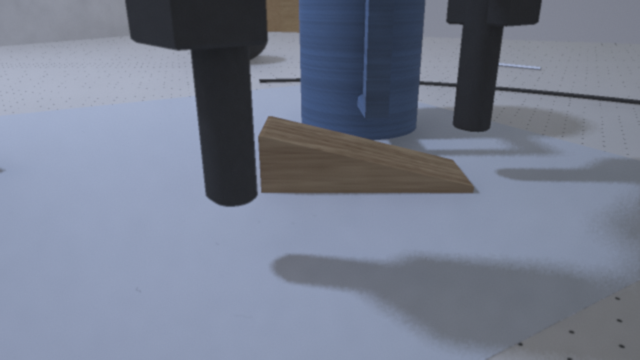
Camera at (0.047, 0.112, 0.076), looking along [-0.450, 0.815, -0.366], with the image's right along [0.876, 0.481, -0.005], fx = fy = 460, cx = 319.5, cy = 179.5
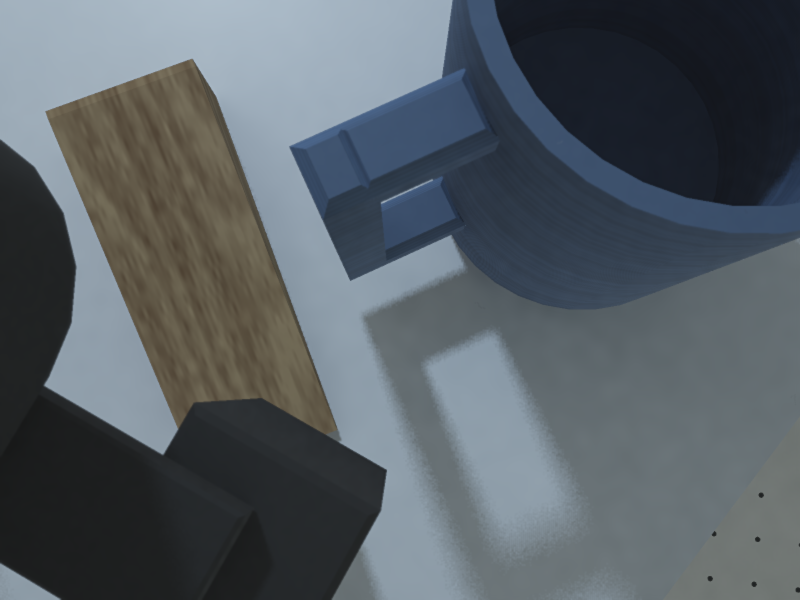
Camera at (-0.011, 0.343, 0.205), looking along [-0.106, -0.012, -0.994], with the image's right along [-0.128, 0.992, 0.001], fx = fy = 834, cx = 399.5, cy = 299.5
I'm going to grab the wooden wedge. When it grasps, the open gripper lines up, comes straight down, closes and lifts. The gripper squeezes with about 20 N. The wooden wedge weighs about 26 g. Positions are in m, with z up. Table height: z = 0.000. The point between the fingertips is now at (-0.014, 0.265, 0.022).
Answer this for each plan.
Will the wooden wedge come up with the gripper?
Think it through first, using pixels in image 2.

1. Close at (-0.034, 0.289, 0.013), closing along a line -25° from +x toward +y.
Open fingertips: (51, 458) and (307, 73)
Their height above the table: 0.013 m
Way in: clear.
The fingers overlap it by 0.009 m from their tips.
They meet a corner or a slope.
That's too steep for friction to hold.
Answer: No
